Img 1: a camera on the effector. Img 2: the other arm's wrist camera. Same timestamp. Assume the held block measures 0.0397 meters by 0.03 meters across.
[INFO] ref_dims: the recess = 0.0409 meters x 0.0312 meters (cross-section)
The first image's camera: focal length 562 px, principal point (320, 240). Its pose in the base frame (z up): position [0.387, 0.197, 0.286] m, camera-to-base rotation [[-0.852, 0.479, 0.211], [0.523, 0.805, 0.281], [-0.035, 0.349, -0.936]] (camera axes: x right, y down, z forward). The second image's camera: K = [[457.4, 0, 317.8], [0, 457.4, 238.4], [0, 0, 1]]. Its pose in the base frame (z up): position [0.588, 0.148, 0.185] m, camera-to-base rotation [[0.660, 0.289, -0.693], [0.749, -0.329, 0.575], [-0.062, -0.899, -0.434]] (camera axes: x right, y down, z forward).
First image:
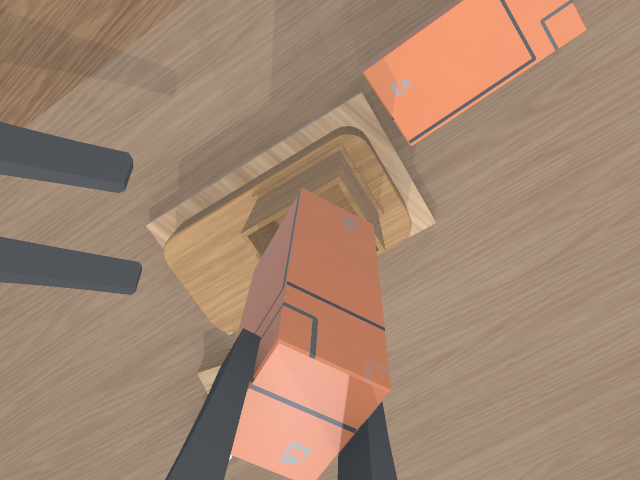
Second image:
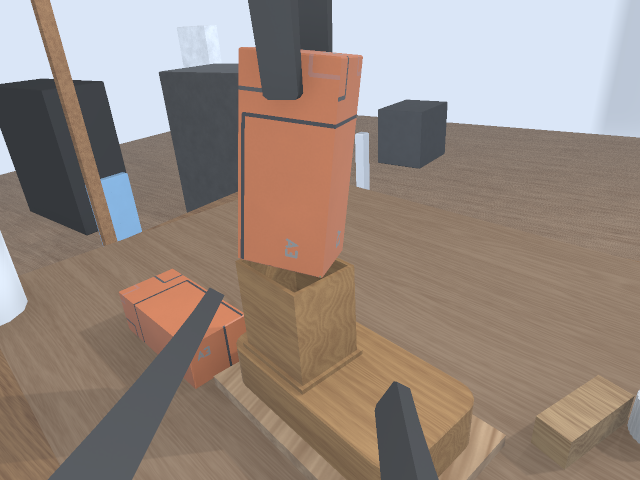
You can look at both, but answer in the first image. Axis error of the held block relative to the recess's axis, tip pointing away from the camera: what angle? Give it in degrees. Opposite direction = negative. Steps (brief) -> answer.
Tip at (312, 246)
50 mm back along its center line: (304, 327)
If it were straight, that would be at (304, 307)
The difference has a component of 20.1 px away from the camera
At about 2.96 px/mm, that's 20.1 / 2.96 = 6.8 mm
Its rear end leans asin(6.8 / 50) = 8° that way, so its tip points toward the camera
=> -8
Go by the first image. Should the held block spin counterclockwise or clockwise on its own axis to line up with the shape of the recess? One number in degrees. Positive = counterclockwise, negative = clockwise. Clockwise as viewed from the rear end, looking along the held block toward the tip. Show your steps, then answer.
Across its tip, its midline runs from (278, 230) to (345, 263)
Matched to the recess, that would run from (291, 217) to (332, 274)
So it's rolled about 29° counterclockwise
=> -29
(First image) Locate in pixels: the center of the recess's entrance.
(313, 243)
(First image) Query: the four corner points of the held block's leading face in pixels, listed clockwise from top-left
(302, 189), (371, 224), (321, 298), (256, 268)
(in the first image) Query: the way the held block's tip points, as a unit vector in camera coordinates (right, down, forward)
[0.04, -0.47, 0.88]
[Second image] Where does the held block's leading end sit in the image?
(292, 254)
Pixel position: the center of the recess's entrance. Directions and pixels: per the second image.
(293, 263)
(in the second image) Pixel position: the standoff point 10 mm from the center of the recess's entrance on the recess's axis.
(291, 244)
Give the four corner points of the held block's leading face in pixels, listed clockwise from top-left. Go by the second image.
(239, 258), (267, 235), (340, 251), (321, 278)
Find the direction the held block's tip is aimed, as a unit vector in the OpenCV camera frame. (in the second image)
[-0.07, 0.91, 0.41]
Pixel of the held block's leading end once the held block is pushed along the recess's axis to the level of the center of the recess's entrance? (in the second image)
(292, 263)
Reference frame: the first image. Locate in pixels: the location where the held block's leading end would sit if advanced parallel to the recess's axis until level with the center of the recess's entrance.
(313, 242)
